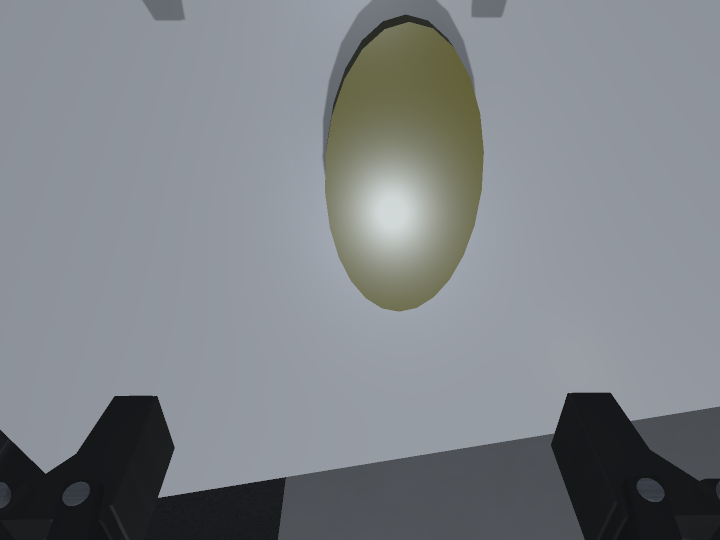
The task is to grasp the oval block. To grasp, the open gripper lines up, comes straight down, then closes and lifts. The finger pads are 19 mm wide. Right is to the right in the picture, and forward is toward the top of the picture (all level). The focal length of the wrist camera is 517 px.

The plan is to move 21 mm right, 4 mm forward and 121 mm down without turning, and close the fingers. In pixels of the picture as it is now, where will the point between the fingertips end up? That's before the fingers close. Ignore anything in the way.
[409, 183]

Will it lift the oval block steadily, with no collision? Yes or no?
Yes

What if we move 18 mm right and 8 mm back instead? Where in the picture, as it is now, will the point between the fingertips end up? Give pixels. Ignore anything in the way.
[435, 441]

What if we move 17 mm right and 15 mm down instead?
[428, 375]

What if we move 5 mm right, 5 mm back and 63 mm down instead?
[376, 282]

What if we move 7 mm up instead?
[362, 447]

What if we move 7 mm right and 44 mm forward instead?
[401, 266]

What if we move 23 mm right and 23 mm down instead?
[445, 352]

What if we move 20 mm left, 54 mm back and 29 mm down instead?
[301, 456]
